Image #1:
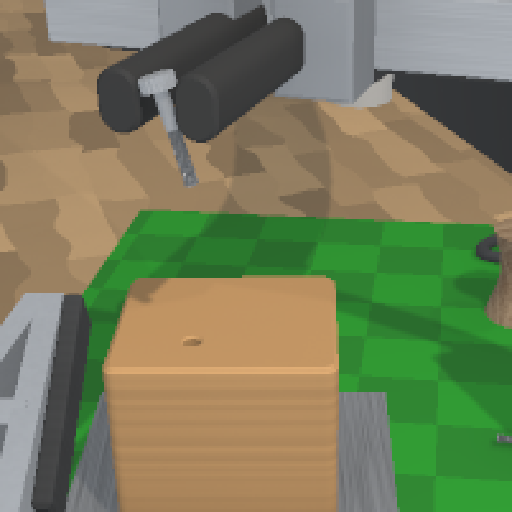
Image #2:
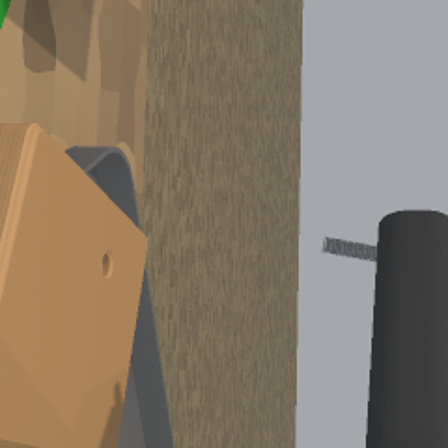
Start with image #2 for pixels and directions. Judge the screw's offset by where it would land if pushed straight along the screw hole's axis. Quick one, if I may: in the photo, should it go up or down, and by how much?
Down, 3.3 mm
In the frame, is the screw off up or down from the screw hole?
up
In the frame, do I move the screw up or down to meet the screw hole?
down
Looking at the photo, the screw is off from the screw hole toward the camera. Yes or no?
Yes
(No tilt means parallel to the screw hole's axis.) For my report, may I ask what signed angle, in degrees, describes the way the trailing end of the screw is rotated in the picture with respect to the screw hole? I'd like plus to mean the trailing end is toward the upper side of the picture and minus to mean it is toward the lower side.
-10°
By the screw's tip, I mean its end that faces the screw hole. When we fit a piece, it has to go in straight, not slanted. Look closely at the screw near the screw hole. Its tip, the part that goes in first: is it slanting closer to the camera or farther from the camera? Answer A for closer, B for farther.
A
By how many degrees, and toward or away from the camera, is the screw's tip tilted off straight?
13 degrees, toward the camera.
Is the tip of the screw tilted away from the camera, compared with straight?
No
